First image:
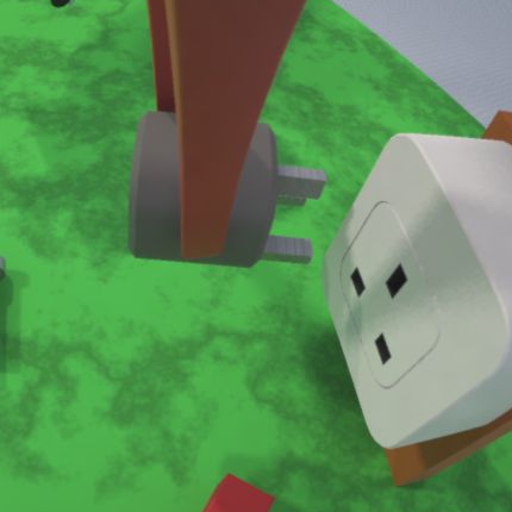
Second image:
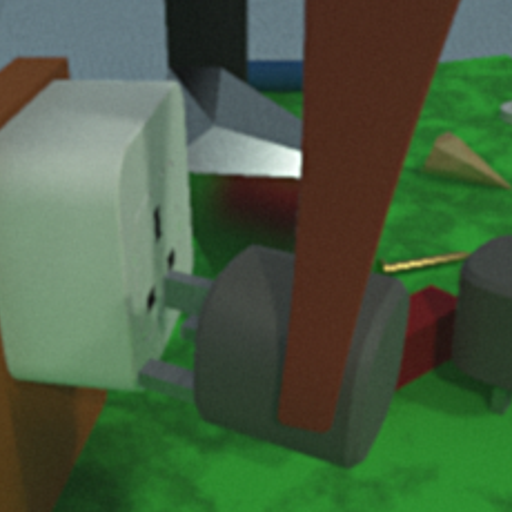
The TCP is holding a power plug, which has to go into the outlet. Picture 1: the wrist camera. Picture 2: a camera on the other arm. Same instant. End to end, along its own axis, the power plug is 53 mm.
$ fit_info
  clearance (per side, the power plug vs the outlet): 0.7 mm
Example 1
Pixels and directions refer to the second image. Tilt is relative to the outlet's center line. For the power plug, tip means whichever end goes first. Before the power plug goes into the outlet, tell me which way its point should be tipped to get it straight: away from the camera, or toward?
Toward

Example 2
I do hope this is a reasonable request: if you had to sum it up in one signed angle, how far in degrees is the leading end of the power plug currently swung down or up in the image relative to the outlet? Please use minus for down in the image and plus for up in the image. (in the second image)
+9.8°

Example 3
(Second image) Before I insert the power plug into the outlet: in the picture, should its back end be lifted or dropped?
Lifted

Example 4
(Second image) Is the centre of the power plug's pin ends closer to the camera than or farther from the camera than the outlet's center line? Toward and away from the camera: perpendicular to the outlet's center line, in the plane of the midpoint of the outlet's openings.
Closer

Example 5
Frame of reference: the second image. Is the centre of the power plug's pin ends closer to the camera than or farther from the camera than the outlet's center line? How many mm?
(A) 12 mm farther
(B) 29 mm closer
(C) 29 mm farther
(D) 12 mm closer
B
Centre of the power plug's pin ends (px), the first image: (315, 202)
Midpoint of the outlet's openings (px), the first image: (384, 296)
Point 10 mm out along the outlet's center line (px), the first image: (352, 299)
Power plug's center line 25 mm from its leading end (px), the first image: (231, 193)
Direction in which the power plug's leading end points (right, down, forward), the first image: [0.99, 0.08, 0.06]
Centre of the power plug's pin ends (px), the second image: (165, 314)
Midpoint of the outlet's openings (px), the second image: (159, 248)
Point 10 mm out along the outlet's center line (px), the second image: (195, 251)
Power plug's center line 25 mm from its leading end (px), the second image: (263, 342)
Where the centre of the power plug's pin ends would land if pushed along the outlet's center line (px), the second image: (124, 311)
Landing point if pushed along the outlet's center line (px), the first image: (345, 201)

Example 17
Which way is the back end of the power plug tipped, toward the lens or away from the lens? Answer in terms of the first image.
Away from the lens

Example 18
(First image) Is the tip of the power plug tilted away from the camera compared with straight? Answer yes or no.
no
